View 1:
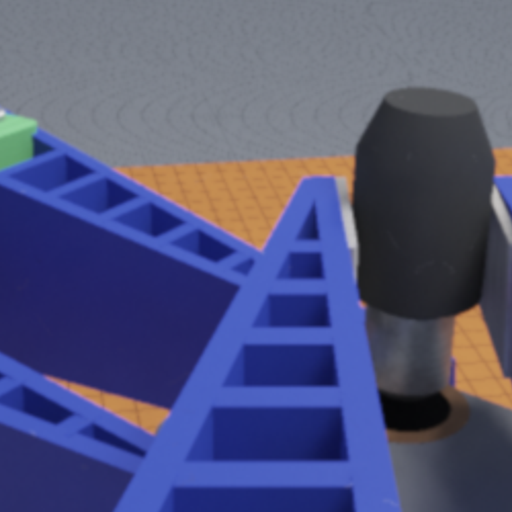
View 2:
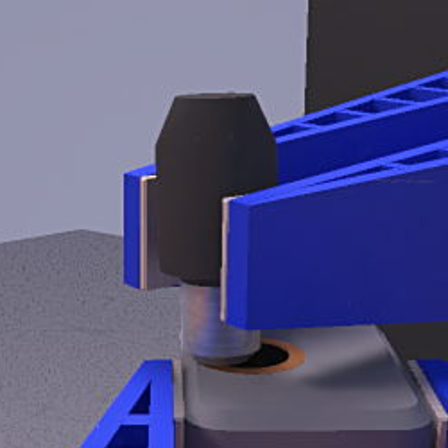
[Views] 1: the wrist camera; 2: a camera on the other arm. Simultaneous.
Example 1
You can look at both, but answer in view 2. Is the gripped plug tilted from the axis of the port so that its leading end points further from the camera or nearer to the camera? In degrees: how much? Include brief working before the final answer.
Leading end at (221, 357)
30 mm back along its center line: (216, 158)
If it were straight, that would be at (223, 159)
The difference has a component of 1.2 px further from the camera
At about 1.1 px/mm, that's 1.2 / 1.1 = 1.1 mm
Its back end leans asin(1.1 / 30) = 2° that way, so its leading end points nearer to the camera
=> 2° nearer
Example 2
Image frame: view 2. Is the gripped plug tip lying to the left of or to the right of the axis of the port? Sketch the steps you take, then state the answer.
Leading end at (221, 357), port at (248, 354)
Gap along the axis ≈ 0.4 mm
Pushed straight in, it lands at (221, 359)
Its miss has a component of 26.5 px to the left
Scale that way ≈ 6.62 px/mm
Offset = 26.5 / 6.62 = 4.0 mm
=> Left
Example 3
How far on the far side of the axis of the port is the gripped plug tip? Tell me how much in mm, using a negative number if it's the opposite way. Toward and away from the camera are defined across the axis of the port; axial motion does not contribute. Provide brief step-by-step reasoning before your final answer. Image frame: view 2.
View 2: leading end at (221, 357), port at (248, 354)
View 1: leading end at (403, 383), port at (402, 405)
Let g be the gap along the axis, d the offset away from view 2's camera, and s the offset to the right in view 2
s ≈ -4.0 mm
In view 2 it looks -0.5 mm out along the axis: 0.95 g + 0.32 d = -0.5
In view 1 it looks 0.1 mm across the axis (right is positive): 0.83 d - 0.55 s = 0.1
Solving: g = 0.3 mm, d = -2.5 mm
=> -2.5
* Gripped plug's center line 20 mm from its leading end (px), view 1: (417, 243)
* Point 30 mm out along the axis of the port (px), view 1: (410, 186)
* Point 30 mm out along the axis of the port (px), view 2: (251, 159)
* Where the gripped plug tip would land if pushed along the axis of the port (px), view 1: (403, 386)
